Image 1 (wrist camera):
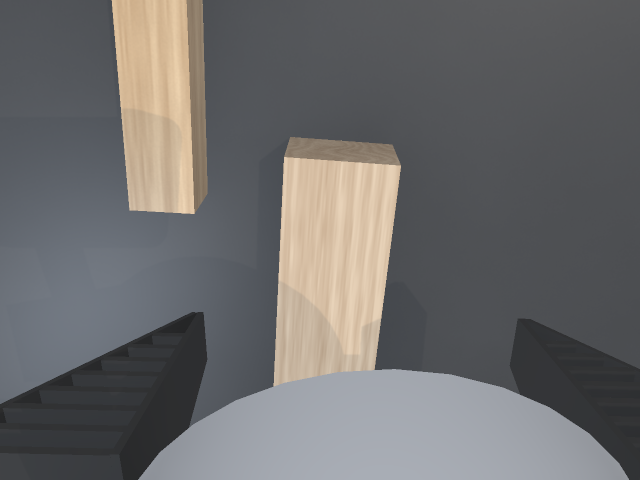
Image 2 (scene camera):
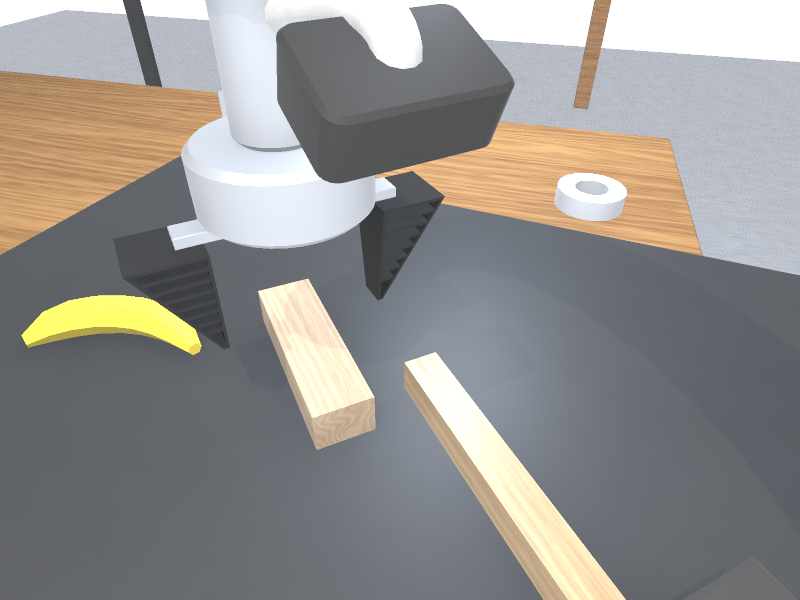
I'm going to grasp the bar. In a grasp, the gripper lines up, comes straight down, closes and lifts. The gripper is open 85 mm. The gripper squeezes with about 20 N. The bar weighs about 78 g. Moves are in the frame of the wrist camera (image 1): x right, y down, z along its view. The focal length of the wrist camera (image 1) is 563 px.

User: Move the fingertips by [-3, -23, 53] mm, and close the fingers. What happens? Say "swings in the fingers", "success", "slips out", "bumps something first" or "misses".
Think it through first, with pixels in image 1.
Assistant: Open fingertips: [227, 249] and [457, 253]
Their height above the table: 10 mm
Way in: clear.
The fingers overlap it by 18 mm from their tips.
Width at the pads: 37 mm
Once gripped, the pads press on it head-on.
Weight: about 78 g
Center of mass: [327, 312], 23 mm horizontally from the middle of where it's gripped
The pads can hold that.
Answer: success

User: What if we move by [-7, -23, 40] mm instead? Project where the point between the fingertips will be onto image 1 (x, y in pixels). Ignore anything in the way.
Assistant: [331, 253]

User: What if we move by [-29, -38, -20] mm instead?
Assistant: [243, 194]
